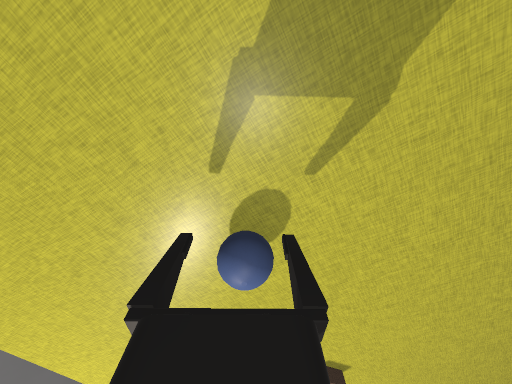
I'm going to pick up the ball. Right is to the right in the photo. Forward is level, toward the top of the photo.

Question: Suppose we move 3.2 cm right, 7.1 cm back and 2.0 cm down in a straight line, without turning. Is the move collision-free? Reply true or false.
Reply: false
